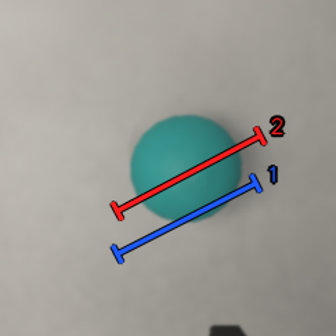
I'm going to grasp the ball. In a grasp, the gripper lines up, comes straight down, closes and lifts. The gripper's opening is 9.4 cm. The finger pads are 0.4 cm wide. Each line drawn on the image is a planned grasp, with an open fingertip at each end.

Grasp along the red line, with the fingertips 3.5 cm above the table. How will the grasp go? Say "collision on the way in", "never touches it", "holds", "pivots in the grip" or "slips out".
holds
